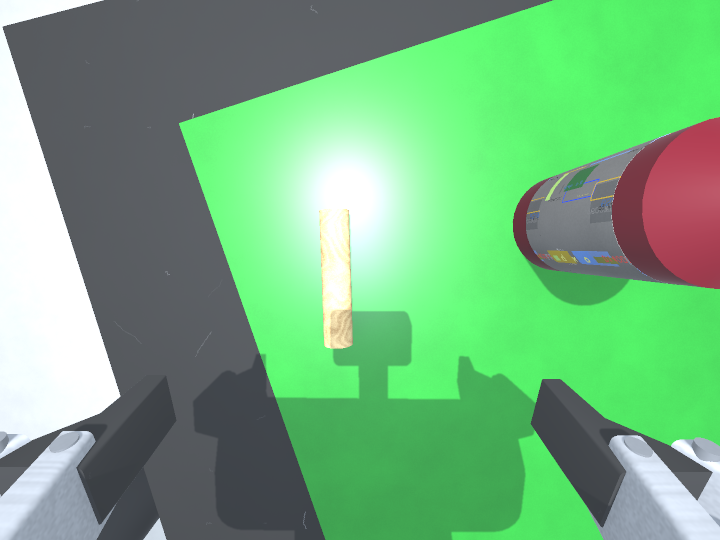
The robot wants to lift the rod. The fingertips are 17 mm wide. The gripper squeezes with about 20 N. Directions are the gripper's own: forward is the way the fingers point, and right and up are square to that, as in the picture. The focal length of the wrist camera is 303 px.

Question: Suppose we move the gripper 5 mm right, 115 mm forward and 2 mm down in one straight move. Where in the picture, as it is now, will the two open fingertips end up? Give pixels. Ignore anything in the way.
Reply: (281, 274) and (446, 276)

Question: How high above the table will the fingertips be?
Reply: -7 mm

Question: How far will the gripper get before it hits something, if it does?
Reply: About 106 mm

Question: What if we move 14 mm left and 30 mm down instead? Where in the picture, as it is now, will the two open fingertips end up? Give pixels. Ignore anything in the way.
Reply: (144, 472) and (474, 474)

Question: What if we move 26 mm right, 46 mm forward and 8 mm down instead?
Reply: (293, 338) and (533, 341)

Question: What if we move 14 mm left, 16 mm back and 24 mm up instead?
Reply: (44, 365) and (536, 371)

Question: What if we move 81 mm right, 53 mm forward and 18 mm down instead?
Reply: (410, 351) and (632, 353)

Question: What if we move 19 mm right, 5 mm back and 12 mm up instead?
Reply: (221, 378) and (624, 383)

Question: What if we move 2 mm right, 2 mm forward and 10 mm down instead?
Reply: (188, 418) and (532, 421)
